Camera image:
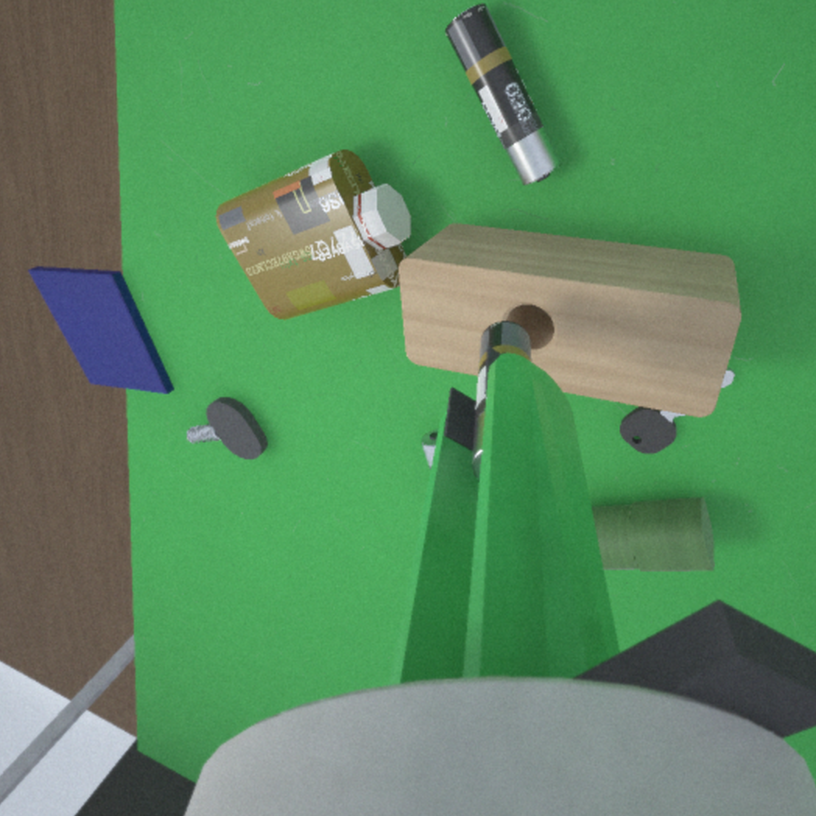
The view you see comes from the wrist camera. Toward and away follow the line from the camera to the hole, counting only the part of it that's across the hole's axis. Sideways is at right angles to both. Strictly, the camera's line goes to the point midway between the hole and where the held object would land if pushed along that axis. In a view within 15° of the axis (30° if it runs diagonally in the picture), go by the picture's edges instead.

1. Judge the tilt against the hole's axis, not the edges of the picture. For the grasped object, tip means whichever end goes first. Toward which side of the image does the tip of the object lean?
Left

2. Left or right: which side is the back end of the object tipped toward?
Right

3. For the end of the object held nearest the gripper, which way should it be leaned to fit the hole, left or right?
left

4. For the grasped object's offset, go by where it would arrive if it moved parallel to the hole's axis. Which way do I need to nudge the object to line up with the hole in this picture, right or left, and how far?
Right, 4.0 mm

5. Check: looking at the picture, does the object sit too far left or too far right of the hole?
Too far left

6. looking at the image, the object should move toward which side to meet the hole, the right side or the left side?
the right side

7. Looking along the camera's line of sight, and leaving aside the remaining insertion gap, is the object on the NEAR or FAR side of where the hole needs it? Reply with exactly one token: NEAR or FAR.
NEAR
